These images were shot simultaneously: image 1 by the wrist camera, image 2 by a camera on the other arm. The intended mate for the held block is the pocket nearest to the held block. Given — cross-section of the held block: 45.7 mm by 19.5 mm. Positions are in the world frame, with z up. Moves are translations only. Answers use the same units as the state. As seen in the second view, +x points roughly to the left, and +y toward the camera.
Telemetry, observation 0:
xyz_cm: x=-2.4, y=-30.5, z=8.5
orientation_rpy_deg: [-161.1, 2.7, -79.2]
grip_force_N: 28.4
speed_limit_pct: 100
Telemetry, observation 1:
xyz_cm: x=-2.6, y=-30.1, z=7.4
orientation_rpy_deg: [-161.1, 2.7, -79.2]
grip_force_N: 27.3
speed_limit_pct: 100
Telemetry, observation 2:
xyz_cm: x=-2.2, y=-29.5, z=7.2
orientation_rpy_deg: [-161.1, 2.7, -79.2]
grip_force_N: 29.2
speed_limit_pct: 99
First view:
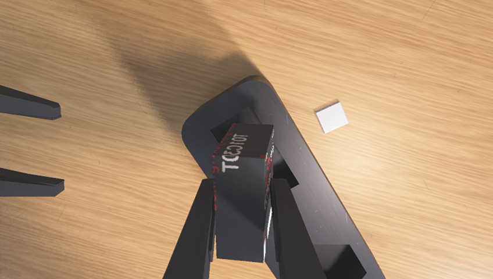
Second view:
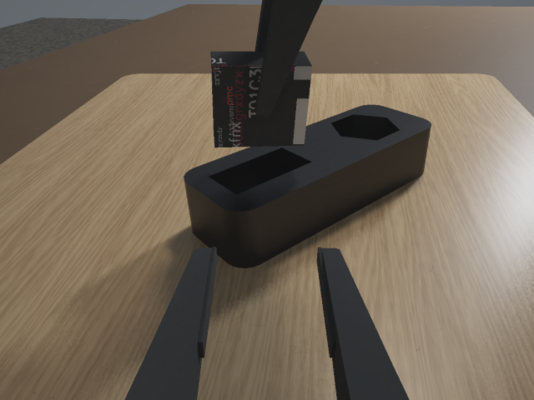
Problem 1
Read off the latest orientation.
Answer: [-161.1, 2.7, -79.2]
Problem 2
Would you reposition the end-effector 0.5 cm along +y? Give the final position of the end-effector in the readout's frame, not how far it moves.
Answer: x=-2.2, y=-29.0, z=7.2
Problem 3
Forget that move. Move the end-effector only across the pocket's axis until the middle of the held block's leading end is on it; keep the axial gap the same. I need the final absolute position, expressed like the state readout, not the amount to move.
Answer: x=-2.3, y=-29.6, z=7.2
